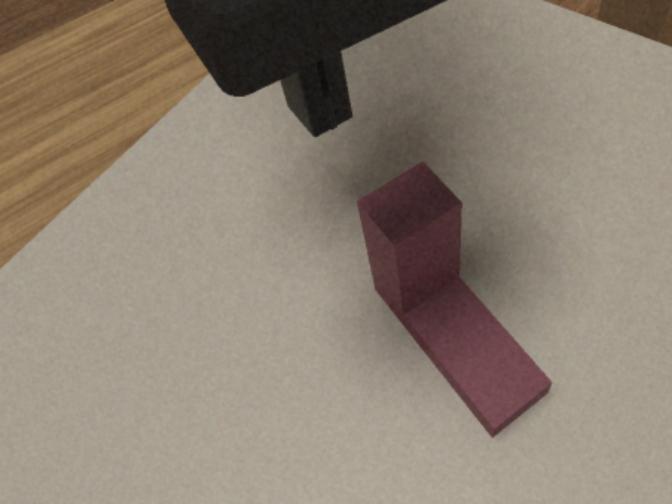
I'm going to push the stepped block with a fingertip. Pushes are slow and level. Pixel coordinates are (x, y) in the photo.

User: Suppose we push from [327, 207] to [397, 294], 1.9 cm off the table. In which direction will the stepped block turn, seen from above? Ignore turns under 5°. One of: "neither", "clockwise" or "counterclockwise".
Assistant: counterclockwise
